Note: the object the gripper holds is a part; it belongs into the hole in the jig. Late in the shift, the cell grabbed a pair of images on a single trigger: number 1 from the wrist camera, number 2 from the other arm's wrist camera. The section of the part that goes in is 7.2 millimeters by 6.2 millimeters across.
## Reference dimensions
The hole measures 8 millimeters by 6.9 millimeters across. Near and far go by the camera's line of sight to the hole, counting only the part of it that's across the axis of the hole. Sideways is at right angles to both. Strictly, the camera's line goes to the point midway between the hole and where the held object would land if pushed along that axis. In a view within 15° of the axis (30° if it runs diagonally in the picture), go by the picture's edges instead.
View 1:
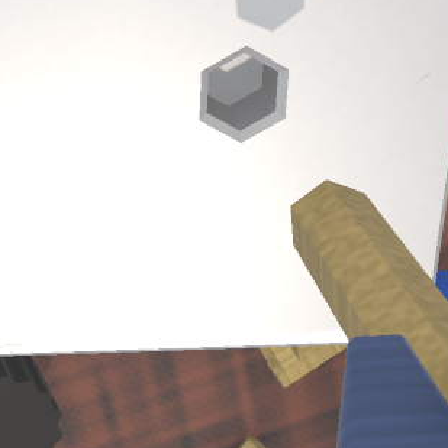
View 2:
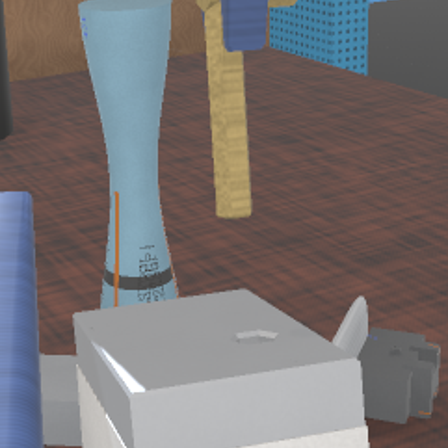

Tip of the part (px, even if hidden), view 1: (327, 217)
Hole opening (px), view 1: (243, 95)
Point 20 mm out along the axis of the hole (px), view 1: (282, 168)
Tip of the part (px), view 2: (234, 215)
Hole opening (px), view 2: (253, 337)
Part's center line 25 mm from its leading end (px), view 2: (226, 79)
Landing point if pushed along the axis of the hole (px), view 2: (245, 343)
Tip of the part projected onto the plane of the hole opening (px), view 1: (273, 120)

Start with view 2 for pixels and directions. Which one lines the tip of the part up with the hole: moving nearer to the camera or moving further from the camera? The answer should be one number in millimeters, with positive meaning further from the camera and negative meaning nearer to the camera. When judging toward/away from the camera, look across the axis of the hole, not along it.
4

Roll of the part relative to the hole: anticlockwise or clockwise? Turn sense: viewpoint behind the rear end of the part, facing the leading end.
Anticlockwise

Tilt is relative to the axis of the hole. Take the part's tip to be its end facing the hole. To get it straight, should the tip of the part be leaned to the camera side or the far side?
Lean it 1.6° to the camera side.

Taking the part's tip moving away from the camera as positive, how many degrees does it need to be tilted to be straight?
-1.6°

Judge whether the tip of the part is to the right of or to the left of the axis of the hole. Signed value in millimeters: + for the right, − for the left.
-2

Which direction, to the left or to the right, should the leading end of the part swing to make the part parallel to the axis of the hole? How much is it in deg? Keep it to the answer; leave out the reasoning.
Right, 1.3°
